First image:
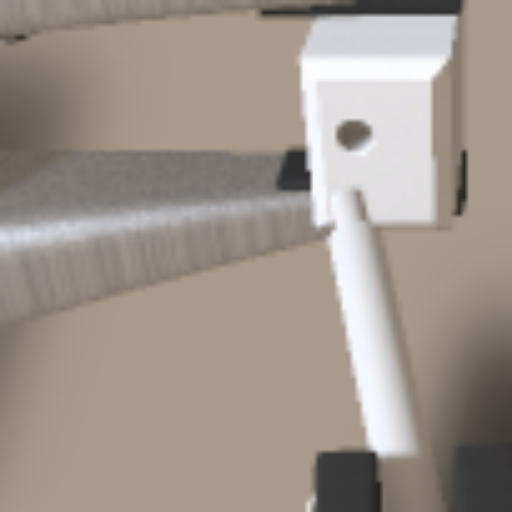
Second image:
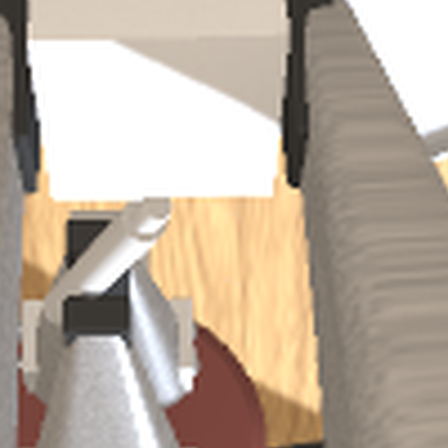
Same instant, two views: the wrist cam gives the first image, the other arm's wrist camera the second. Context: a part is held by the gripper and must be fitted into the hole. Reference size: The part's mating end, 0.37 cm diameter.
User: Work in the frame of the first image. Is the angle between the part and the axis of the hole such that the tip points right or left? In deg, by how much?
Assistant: Left, 19 deg

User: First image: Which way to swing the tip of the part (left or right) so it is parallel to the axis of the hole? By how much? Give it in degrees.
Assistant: Right, 19 deg
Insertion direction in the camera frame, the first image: [0.08, -0.72, 0.68]
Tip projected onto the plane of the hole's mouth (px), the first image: (357, 158)
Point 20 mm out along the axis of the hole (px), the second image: (182, 251)
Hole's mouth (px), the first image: (355, 137)
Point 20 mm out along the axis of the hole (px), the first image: (331, 228)
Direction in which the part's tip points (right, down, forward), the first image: [-0.19, -0.88, 0.44]
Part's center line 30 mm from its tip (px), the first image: (394, 420)
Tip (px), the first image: (347, 197)
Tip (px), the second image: (158, 205)
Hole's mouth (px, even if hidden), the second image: (182, 161)

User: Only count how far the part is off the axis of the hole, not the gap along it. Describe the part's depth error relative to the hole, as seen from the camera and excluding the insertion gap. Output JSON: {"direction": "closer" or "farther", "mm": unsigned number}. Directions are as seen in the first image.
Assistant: {"direction": "farther", "mm": 2.8}

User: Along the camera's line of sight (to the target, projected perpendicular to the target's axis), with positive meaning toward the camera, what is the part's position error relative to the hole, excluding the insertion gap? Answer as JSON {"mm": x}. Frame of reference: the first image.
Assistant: {"mm": -2.8}

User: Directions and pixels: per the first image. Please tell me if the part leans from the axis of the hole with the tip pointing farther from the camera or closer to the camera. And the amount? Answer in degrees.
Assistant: Closer, 13 deg

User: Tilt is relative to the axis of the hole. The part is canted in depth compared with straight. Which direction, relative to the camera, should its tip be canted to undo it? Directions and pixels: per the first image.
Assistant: Away from the camera

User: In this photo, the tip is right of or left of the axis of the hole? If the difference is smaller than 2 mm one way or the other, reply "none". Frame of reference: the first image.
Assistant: none
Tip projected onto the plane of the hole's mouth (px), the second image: (157, 161)
